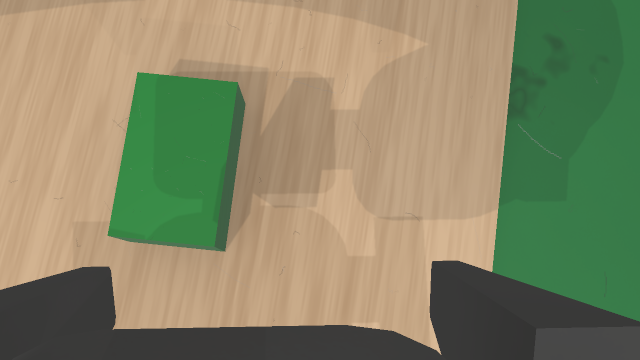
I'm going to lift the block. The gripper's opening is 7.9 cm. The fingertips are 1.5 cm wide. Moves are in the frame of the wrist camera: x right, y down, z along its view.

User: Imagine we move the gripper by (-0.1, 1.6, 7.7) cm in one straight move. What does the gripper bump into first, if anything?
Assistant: The table
